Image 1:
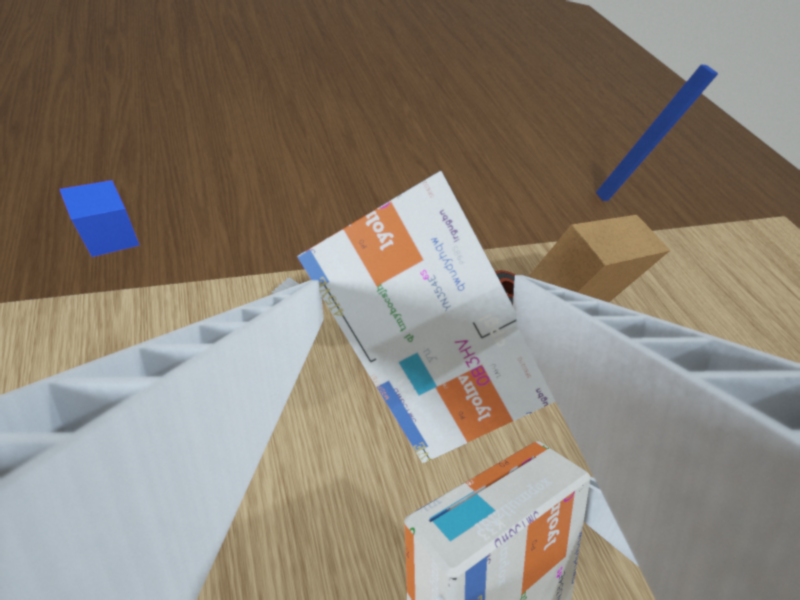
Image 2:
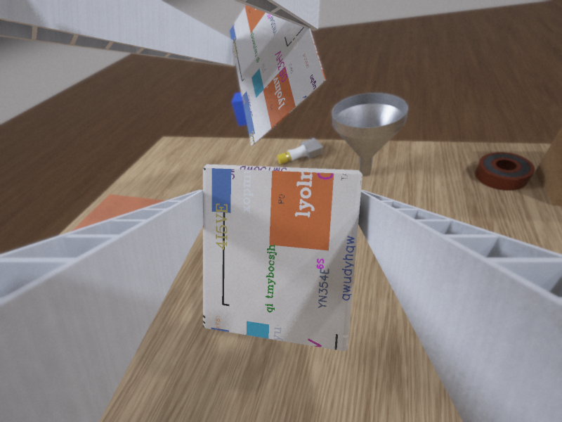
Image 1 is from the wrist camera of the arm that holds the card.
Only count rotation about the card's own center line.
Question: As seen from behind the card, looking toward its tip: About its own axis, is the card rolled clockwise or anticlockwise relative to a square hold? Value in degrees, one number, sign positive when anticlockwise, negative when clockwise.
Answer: -2
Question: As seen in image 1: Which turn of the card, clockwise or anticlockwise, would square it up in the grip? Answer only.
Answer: anticlockwise
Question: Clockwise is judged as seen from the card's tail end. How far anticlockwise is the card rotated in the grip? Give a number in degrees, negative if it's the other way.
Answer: -2
